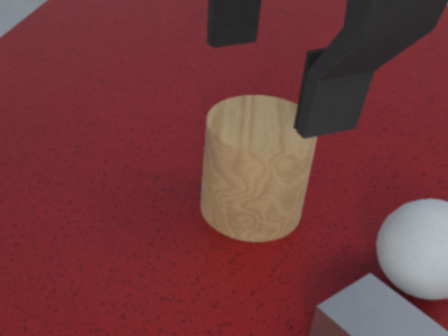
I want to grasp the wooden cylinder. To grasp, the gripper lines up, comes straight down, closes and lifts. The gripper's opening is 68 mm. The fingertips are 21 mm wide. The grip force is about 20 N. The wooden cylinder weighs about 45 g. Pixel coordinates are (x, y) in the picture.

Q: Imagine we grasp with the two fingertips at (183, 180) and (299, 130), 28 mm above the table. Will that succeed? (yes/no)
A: yes
